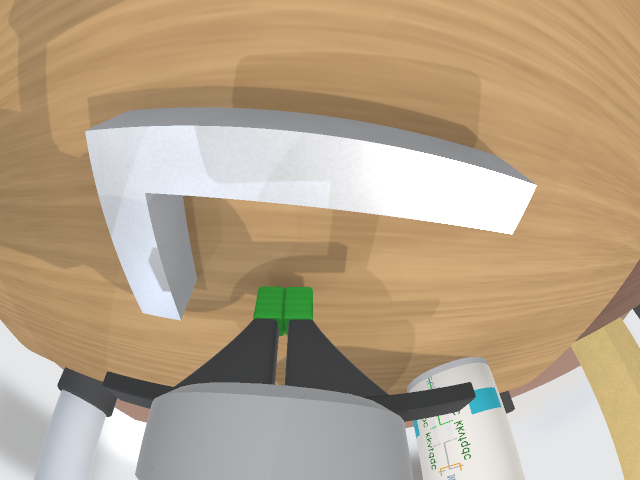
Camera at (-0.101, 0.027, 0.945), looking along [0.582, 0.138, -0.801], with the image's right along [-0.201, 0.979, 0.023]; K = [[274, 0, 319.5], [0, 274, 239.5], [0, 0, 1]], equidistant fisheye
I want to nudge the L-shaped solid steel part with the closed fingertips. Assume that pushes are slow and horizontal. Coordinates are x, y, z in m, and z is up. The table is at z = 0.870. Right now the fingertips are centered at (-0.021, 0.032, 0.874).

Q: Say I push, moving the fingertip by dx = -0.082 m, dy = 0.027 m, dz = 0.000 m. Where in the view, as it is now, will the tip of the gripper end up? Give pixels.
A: (434, 92)

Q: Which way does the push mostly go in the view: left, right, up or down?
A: up

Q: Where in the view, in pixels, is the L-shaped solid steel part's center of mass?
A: (255, 187)

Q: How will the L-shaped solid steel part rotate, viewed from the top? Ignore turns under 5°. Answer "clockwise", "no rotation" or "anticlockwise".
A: anticlockwise
